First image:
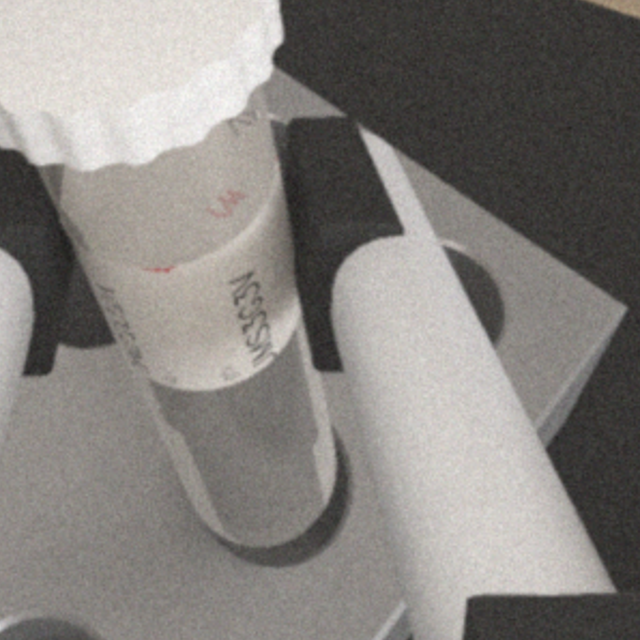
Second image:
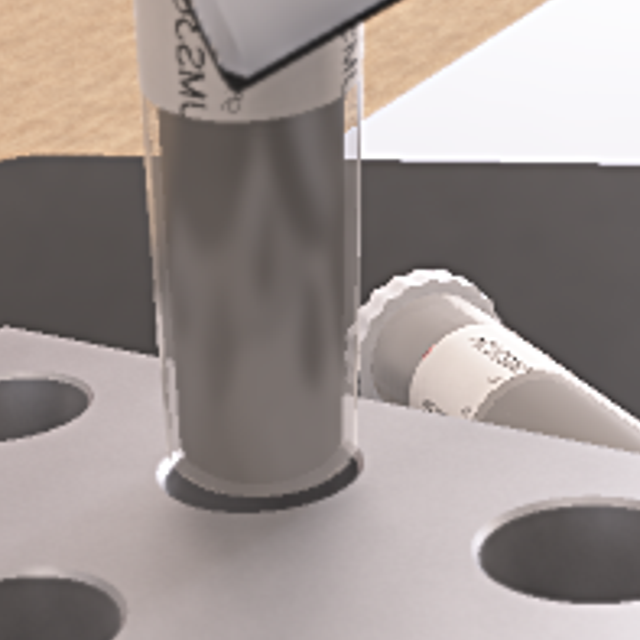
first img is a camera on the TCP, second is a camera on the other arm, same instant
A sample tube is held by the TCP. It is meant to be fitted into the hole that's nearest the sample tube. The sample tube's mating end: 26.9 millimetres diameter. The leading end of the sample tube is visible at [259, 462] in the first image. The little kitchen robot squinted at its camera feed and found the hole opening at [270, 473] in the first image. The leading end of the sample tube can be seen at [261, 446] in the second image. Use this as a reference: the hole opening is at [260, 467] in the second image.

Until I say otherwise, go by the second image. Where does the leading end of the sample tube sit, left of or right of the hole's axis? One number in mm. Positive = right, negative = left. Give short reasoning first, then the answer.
Tip at [261, 446], hole at [260, 467]
Gap along the axis ≈ 4.2 mm
Pushed straight in, it lands at [262, 473]
Its miss has a component of 2.5 px right
Scale that way ≈ 7.02 px/mm
Offset = 2.5 / 7.02 = 0.4 mm
Answer: 0.4

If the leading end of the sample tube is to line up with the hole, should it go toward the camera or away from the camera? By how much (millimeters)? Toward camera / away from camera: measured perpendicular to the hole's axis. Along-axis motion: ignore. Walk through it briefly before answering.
The second image: tip at [261, 446], hole at [260, 467]
The first image: tip at [259, 462], hole at [270, 473]
Let g be the gap along the axis, d the offset away from the second image's camera, and s the offset to the right in the second image
s ≈ 0.4 mm
In the second image it looks 3.0 mm out along the axis: 0.91 g + 0.41 d = 3.0
In the first image it looks -2.1 mm across the axis (right is positive): 1.0 d + 0.07 s = -2.1
Solving: g = 4.3 mm, d = -2.1 mm
Answer: 2.1 mm away

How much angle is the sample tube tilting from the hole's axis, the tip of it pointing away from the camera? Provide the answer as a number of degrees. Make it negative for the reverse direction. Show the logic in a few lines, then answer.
If it were straight, the sample tube would be seen about 66° from end-on
It's seen about 56° from end-on
Its rear end leans 66 - 56 = 10° toward the camera, so its tip points away from the camera
Answer: 10
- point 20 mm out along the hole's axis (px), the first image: [277, 420]
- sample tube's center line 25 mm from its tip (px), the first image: [237, 395]
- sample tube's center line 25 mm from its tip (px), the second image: [256, 288]
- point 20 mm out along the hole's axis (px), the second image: [250, 334]
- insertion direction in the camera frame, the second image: [0.12, 0.85, 0.52]
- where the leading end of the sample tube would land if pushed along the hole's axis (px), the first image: [258, 473]
